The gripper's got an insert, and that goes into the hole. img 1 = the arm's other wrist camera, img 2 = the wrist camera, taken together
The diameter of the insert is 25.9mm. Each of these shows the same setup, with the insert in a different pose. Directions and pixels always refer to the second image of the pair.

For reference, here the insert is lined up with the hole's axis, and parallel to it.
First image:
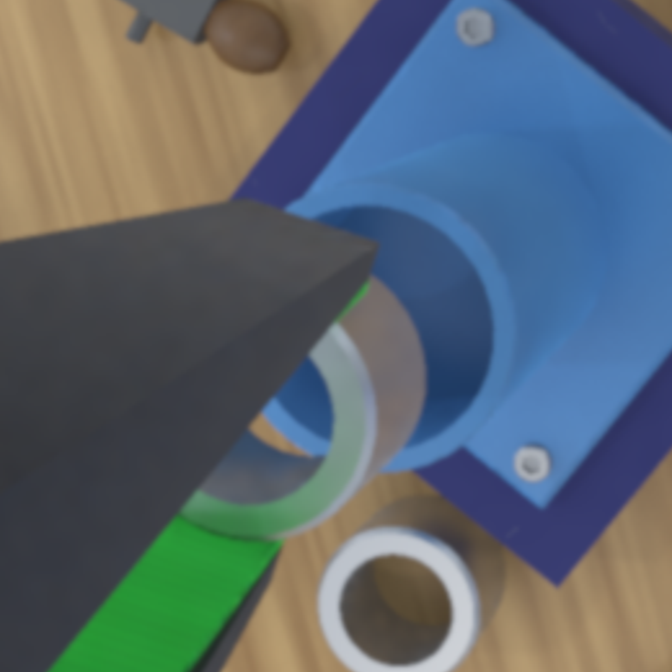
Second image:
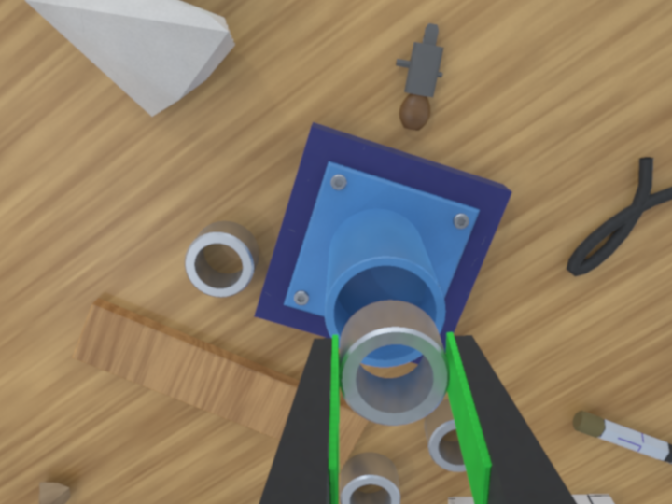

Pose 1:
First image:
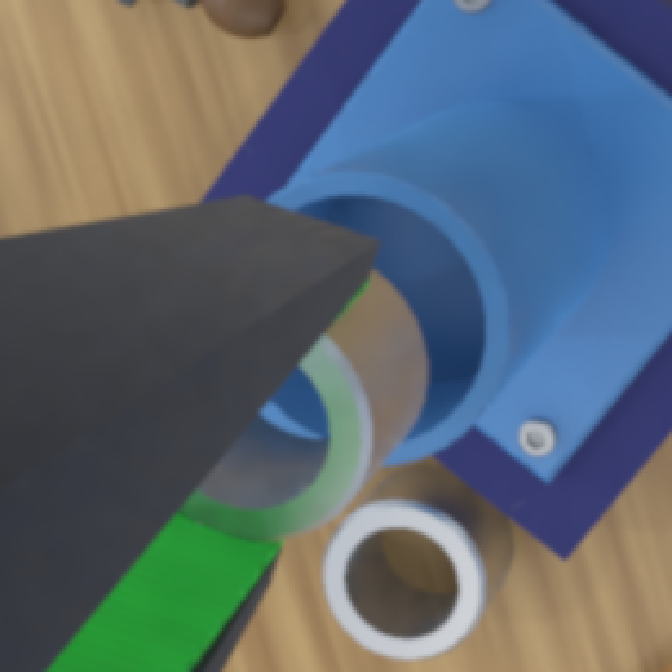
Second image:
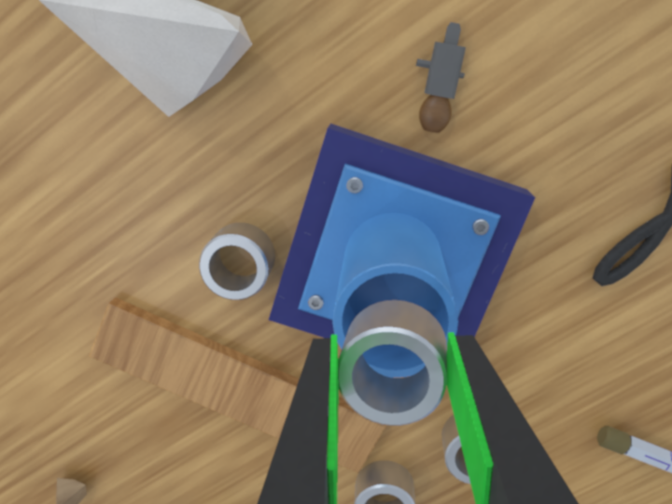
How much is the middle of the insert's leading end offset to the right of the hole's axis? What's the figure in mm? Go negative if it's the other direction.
0.0
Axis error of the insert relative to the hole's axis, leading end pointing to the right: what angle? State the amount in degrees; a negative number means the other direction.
+5
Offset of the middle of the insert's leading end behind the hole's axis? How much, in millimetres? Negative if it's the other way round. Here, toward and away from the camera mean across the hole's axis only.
-0.1
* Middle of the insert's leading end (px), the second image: (395, 346)
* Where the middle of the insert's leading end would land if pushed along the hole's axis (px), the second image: (395, 322)

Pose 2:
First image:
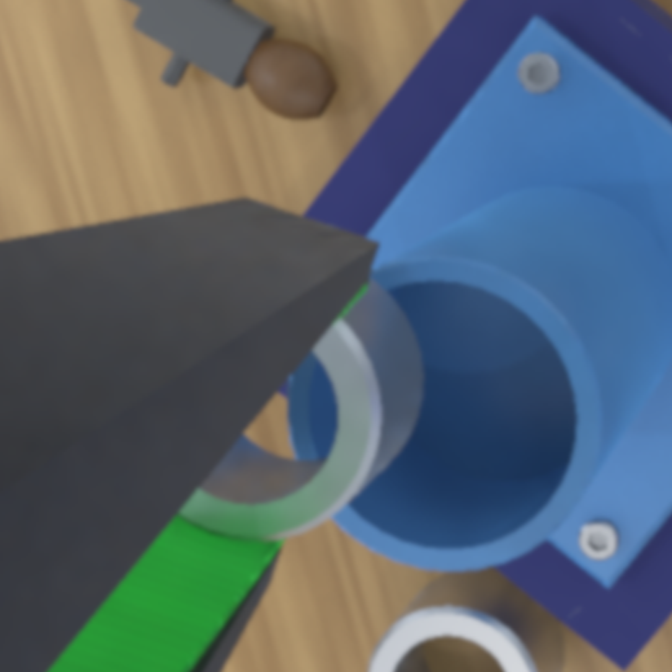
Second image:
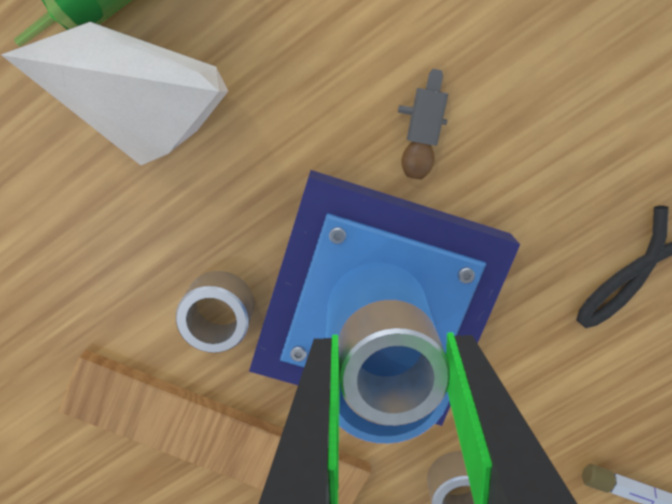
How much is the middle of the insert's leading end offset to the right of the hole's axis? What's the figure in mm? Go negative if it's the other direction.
+1.7
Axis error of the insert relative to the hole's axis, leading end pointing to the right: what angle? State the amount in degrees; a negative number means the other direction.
-2
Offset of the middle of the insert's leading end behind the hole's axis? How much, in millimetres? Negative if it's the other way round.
-14.7
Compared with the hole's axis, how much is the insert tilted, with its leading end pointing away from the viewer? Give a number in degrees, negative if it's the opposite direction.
-2
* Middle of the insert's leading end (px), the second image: (387, 345)
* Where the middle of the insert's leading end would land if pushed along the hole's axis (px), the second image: (386, 339)

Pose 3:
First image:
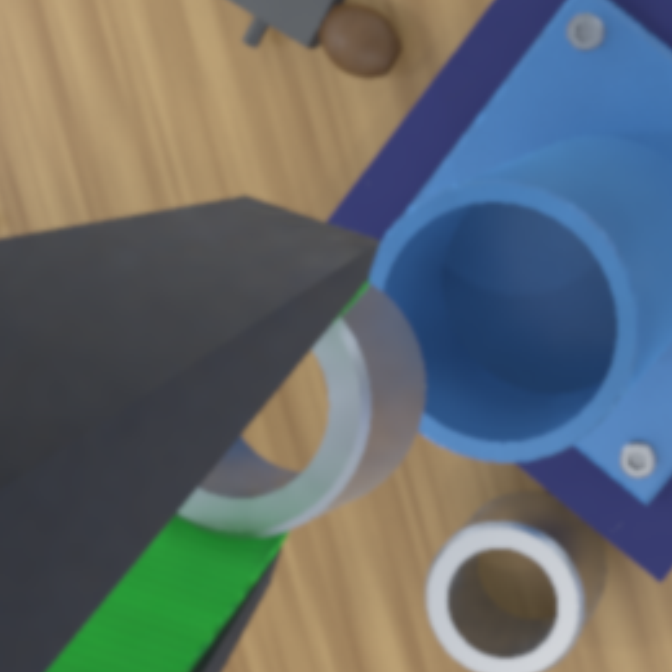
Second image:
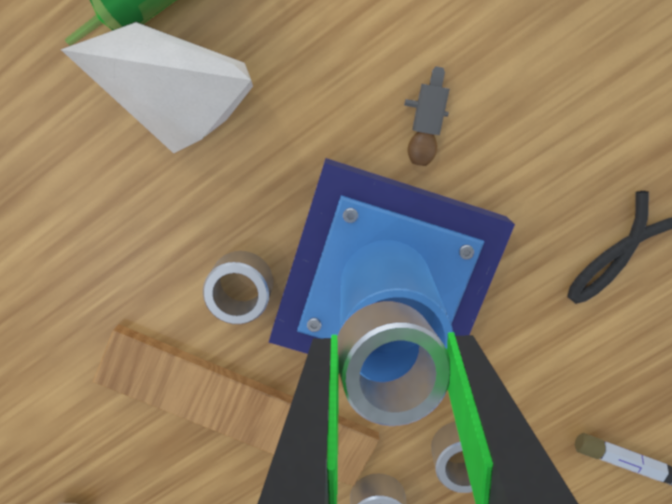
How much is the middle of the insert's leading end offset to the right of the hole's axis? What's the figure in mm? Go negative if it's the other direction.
-3.6
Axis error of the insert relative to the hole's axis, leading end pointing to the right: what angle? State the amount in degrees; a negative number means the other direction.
-8
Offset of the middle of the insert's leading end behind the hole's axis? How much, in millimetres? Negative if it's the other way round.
-11.9
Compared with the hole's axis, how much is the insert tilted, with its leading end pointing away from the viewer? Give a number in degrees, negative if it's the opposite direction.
+2
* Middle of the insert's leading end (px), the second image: (384, 349)
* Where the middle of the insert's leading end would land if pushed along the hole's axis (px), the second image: (379, 308)

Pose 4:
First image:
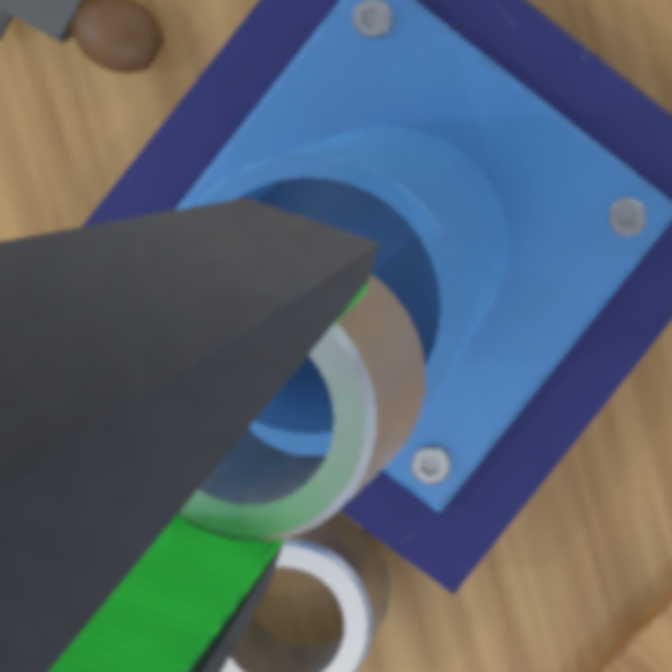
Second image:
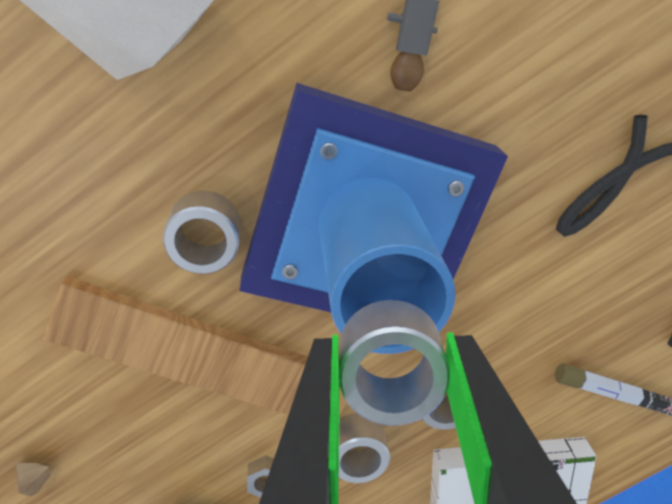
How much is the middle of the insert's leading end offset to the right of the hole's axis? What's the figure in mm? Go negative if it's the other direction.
-4.4
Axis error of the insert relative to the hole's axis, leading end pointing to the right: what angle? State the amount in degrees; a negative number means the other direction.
+3
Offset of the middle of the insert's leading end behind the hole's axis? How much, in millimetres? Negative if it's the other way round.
+3.0
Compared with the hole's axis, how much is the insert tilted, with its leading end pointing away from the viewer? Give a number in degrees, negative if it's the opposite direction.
+9
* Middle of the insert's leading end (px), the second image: (389, 346)
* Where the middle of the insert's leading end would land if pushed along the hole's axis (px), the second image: (381, 315)
